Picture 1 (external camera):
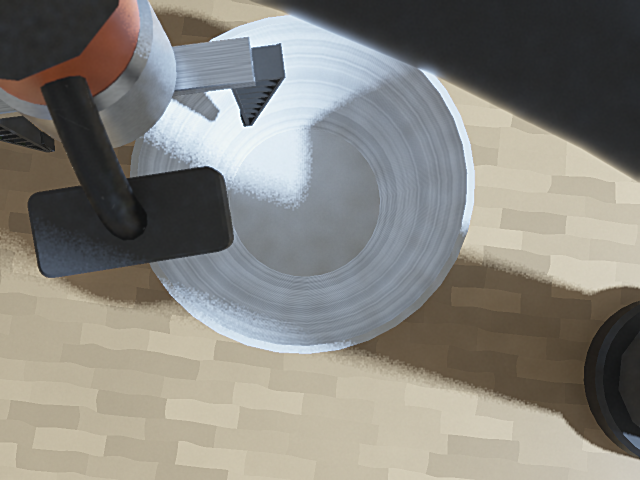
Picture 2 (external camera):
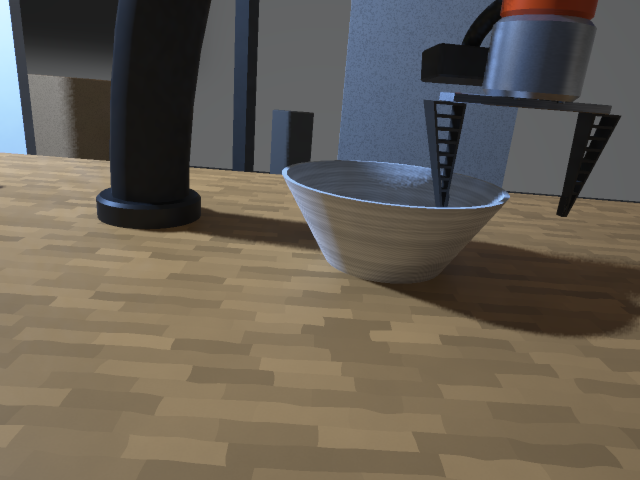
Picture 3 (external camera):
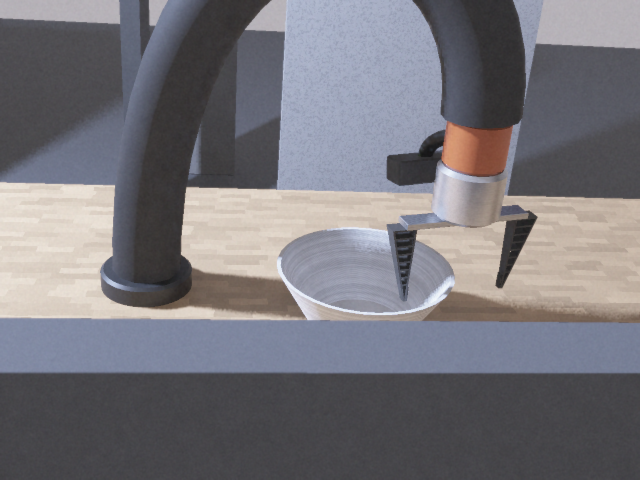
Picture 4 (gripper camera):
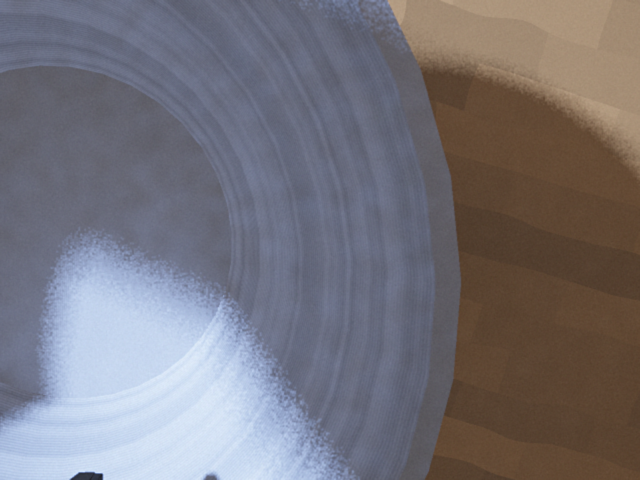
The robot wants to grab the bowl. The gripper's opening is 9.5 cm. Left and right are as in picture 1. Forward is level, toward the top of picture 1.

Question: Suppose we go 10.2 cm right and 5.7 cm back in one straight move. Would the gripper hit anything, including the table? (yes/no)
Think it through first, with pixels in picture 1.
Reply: Path of the gripper's tip: [149, 133] to [353, 245]
Height above the table: 4.8 cm to 4.8 cm
After 5.2 cm, a finger hits the bowl at [136, 195].
Answer: yes
